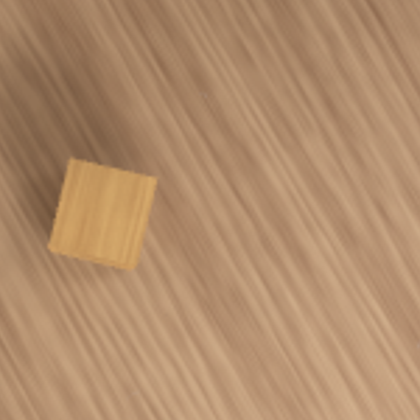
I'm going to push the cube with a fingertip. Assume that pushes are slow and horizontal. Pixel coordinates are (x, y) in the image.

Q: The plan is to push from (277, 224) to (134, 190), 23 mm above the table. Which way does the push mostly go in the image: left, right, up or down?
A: left

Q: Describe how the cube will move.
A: It slides, and turns counterclockwise by about 25° (seen from above).
